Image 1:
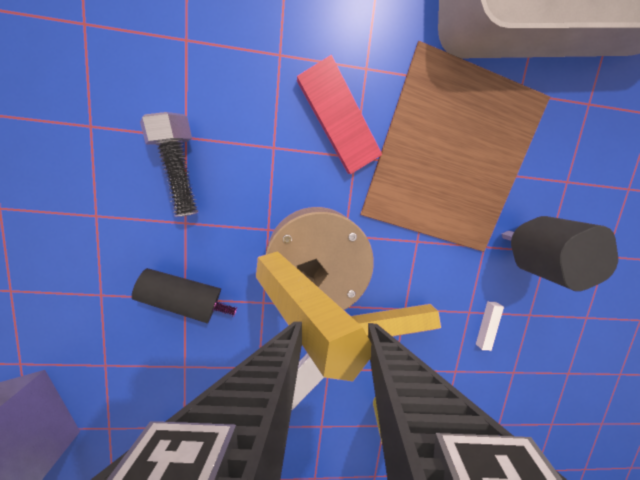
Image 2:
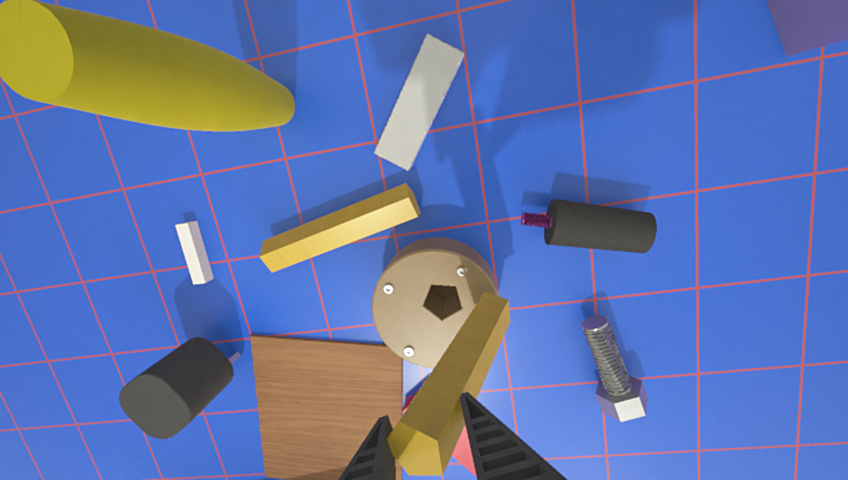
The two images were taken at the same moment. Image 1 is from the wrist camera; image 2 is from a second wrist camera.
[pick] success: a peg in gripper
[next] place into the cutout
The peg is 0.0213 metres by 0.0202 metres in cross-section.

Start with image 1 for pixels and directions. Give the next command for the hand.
Tilt the peg's rear end 18° left, pivoting on its tip. Twist it 9° counterclockwise, as seen from its rear end. Shift the peg 26.4 mm right and 9.5 mm to the far side. Then slide it straight in.
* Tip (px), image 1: x=270, y=267
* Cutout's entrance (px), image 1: x=311, y=275
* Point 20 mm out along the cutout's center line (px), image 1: x=313, y=286
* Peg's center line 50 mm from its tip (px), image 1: x=298, y=298
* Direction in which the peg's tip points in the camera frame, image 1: [-0.42, -0.23, 0.88]
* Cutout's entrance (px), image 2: x=442, y=301
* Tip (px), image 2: x=493, y=309
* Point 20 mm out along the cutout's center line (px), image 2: x=440, y=316
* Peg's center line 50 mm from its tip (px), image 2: x=464, y=361
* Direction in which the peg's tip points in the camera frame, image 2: [0.41, -0.29, 0.86]
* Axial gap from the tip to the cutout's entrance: 5.9 mm
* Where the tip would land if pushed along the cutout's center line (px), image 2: x=492, y=305
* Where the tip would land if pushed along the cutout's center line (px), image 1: x=271, y=264
